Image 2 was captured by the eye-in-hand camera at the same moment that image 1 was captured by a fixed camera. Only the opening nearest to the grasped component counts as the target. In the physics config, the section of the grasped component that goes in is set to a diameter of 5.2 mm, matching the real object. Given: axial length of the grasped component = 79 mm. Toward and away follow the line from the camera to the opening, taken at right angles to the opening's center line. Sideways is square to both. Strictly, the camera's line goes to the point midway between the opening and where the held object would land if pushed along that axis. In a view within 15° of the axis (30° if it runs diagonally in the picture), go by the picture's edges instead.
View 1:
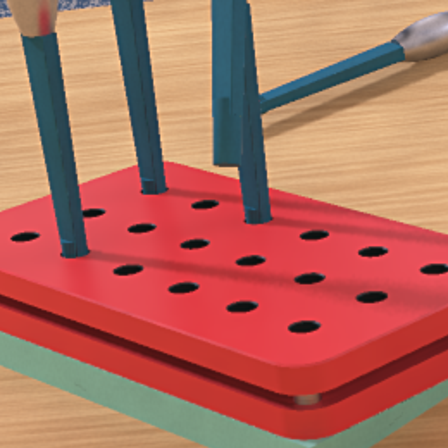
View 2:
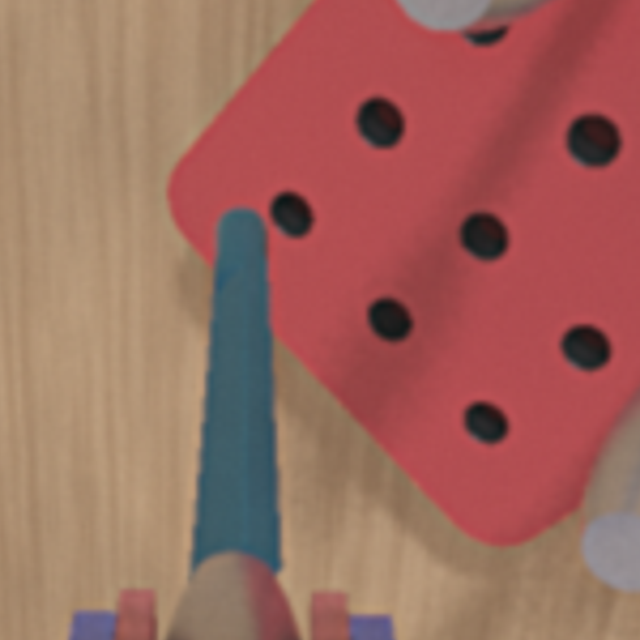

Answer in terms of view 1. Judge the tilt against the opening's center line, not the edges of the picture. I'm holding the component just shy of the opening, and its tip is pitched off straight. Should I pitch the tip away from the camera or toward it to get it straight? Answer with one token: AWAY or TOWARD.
AWAY

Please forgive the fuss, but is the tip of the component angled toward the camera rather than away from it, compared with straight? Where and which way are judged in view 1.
Yes

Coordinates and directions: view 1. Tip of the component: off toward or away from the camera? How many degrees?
Toward, 26.2°

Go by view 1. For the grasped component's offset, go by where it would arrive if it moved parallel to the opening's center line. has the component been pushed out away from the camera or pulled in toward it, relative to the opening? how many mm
pulled in toward the camera, 2.7 mm

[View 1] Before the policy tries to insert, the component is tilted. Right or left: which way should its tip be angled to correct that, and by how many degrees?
Right, 8.0 degrees

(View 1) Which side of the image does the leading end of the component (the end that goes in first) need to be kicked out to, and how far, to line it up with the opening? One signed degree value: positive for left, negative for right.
-8.0°
